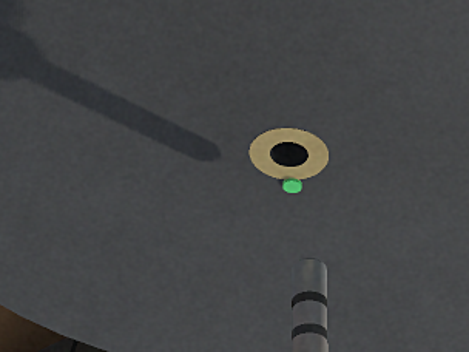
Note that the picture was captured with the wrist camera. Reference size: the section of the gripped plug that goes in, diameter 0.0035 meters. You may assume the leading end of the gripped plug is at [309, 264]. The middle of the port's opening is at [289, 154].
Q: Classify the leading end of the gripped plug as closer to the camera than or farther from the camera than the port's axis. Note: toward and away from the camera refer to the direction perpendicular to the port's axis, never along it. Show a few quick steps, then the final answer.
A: Leading end at [309, 264], port at [289, 154]
Gap along the axis ≈ 7.5 mm
Pushed straight in, it lands at [313, 203]
Its miss has a component of 47.7 px farther from the camera
Scale that way ≈ 6.1 px/mm
Offset = 47.7 / 6.1 = 7.8 mm
Answer: Farther

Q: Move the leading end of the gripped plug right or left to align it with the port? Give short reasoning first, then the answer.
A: Leading end at [309, 264], port at [289, 154]
Gap along the axis ≈ 7.5 mm
Pushed straight in, it lands at [313, 203]
Its miss has a component of 27.4 px right
Scale that way ≈ 9.55 px/mm
Offset = 27.4 / 9.55 = 2.9 mm
Answer: Left

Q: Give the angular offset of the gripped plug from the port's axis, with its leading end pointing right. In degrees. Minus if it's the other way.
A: -3

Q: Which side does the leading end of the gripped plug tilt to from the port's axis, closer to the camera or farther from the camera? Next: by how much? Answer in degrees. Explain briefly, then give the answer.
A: If it were straight, the gripped plug would be seen about 55° from end-on
It's seen about 57° from end-on
Its back end leans 57 - 55 = 2° farther from the camera, so its leading end points closer to the camera
Answer: Closer, 2 degrees

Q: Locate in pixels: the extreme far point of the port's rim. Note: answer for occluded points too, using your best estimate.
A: [288, 166]

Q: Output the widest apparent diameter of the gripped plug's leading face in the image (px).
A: 24 px

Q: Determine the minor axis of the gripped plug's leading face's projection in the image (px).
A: 14 px

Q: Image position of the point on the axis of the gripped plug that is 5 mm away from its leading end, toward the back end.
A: [309, 308]

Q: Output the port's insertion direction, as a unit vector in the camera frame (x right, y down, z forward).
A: [0.05, -0.60, 0.79]

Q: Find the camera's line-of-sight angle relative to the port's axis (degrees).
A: 51 degrees

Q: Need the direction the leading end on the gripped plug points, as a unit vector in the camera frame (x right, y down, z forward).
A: [0.00, -0.63, 0.78]

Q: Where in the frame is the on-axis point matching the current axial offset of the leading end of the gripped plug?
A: [284, 214]
